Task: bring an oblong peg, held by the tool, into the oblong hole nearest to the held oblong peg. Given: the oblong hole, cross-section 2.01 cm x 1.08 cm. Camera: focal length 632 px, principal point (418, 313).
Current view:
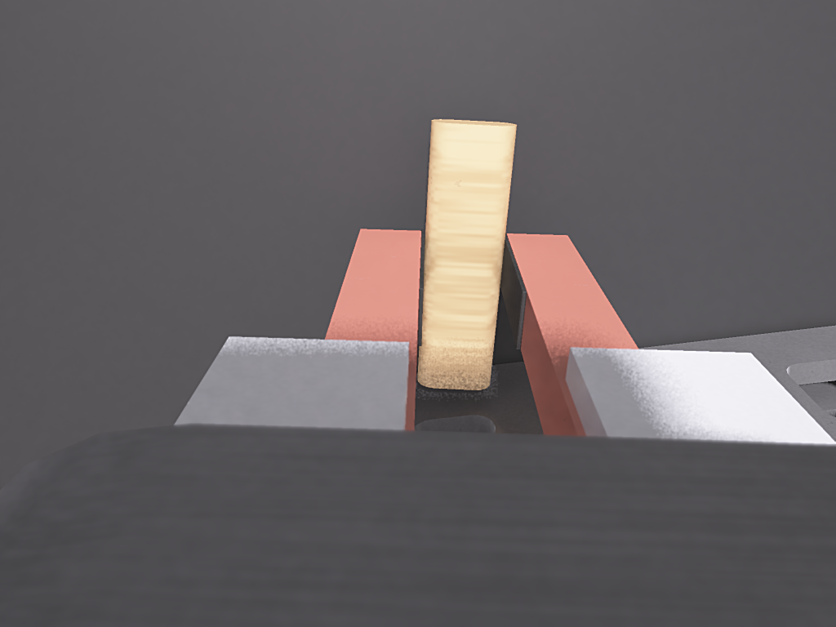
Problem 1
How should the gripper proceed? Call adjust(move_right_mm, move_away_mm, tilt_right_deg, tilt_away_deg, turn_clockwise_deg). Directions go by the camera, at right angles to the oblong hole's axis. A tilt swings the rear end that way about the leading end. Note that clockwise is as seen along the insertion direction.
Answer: adjust(-1.6, -10.1, -10, -6, -2)
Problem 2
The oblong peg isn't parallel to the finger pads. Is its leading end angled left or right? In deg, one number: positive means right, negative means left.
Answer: -1
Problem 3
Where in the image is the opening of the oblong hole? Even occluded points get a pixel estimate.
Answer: (452, 431)
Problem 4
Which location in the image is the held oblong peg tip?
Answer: (453, 380)
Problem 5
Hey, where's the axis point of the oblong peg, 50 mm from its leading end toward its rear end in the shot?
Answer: (470, 172)
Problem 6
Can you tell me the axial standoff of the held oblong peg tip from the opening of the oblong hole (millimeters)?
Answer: 7 mm
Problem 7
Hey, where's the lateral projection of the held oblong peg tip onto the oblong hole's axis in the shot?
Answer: (449, 406)
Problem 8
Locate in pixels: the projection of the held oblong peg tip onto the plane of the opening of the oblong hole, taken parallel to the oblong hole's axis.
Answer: (456, 404)
